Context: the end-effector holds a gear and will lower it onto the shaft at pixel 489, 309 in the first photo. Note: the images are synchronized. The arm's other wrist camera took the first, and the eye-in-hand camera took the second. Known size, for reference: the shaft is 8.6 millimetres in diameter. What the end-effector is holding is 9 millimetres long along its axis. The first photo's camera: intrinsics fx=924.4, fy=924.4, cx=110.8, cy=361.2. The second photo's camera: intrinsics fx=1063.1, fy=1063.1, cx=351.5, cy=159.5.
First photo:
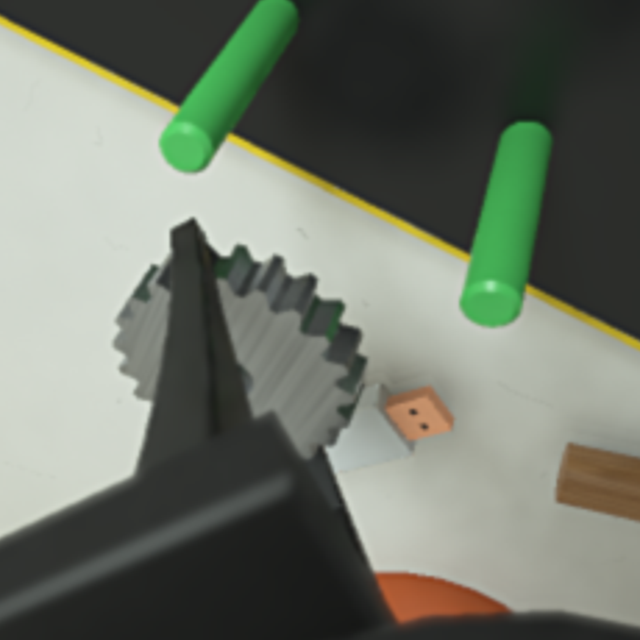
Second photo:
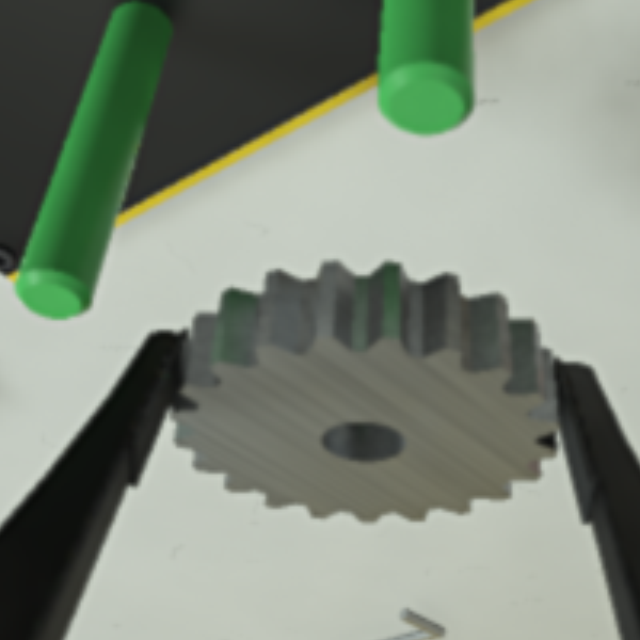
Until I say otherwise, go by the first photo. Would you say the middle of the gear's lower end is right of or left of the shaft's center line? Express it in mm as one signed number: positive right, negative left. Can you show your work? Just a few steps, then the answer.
Leading end at [245, 342], shaft at [489, 309]
Gap along the axis ≈ 1.2 mm
Pushed straight on, it lands at [247, 337]
Its miss has a component of 216.8 px left
Scale that way ≈ 6.56 px/mm
Offset = 216.8 / 6.56 = 33.0 mm
=> -33.0
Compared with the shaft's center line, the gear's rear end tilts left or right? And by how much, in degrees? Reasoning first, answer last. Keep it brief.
Leading end at [245, 342]
10 mm back along its center line: [224, 382]
If it were straight, that would be at [226, 381]
The difference has a component of 1.5 px left
At about 6.2 px/mm, that's 1.5 / 6.2 = 0.2 mm
Its rear end leans asin(0.2 / 10) = 1° that way, so its leading end points right
=> left, 1 degree
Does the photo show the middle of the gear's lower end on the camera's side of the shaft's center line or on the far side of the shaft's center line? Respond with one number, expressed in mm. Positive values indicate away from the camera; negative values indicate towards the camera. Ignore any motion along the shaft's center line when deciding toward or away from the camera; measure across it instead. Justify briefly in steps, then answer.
The first photo: leading end at [245, 342], shaft at [489, 309]
The second photo: leading end at [366, 370], shaft at [425, 108]
Let g be the gap along the axis, d the offset away from the first photo's camera, and s the offset to the right in the first photo
s ≈ -33.0 mm
In the first photo it looks 12.2 mm out along the axis: 0.62 g + 0.77 d + 0.14 s = 12.2
In the second photo it looks -5.8 mm across the axis (right is positive): 0.75 d + 0.66 s = -5.8
Solving: g = 0.7 mm, d = 21.3 mm
=> 21.3
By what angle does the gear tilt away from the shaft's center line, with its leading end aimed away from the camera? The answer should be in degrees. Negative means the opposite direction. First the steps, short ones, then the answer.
If it were straight, the gear would be seen about 45° from end-on
It's seen about 47° from end-on
Its rear end leans 47 - 45 = 2° away from the camera, so its leading end points towards the camera
=> -2
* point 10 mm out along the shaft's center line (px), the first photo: [479, 353]
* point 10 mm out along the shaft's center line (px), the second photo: [423, 193]
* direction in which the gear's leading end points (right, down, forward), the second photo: [0.05, -0.74, 0.67]
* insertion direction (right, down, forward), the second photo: [0.07, -0.71, 0.70]
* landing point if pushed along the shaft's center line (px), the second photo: [367, 361]
